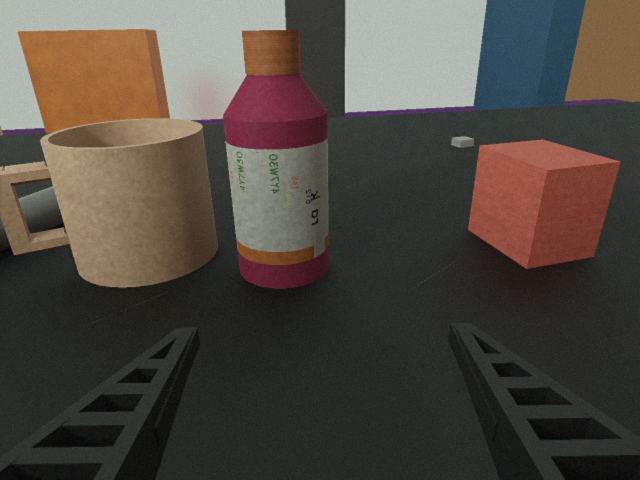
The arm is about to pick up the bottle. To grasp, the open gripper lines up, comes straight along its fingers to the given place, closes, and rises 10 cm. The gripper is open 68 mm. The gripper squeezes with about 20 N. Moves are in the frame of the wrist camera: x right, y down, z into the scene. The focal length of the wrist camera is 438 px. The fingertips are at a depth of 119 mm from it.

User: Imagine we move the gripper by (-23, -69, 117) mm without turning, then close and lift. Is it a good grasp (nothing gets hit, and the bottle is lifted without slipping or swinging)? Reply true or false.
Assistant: true

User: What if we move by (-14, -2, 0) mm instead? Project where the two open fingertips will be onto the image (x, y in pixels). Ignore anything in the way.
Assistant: (147, 328) and (397, 324)

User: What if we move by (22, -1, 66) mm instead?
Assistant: (294, 300) and (455, 297)
